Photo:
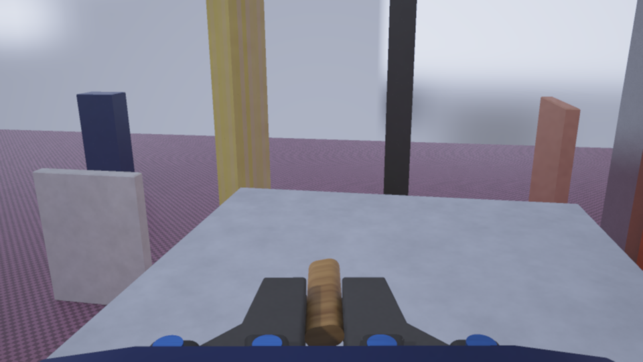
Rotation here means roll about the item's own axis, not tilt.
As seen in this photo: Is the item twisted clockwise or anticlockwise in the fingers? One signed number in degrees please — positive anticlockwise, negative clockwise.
11
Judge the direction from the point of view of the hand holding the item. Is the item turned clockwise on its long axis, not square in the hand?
No
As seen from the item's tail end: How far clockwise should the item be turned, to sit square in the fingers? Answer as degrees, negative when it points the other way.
11
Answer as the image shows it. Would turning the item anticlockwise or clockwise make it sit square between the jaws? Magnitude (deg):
Clockwise, 11°
